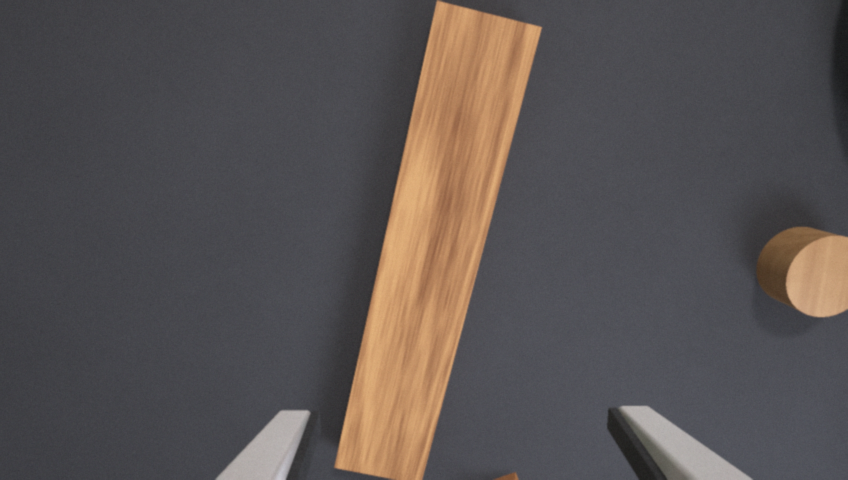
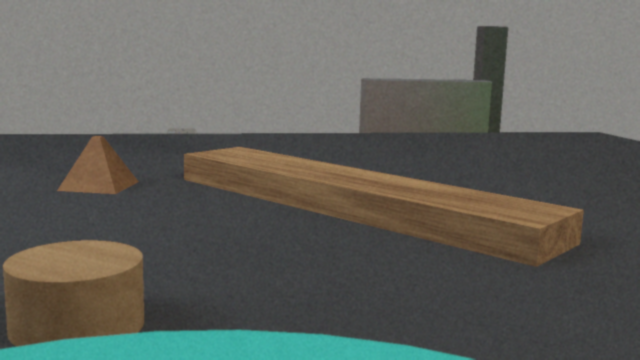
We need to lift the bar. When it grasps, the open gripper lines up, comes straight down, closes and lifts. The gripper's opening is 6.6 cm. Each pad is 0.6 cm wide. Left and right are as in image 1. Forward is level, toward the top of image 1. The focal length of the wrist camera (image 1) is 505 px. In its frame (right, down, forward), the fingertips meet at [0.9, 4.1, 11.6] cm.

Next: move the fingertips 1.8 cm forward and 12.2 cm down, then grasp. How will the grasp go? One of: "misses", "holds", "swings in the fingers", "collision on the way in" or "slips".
holds

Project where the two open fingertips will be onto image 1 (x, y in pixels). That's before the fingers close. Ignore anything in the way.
[369, 233] and [513, 232]

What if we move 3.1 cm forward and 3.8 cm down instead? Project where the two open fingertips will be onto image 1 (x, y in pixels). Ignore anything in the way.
[340, 250] and [567, 247]

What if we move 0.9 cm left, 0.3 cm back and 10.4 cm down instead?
[346, 290] and [499, 289]

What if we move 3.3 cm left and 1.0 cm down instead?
[195, 398] and [459, 394]
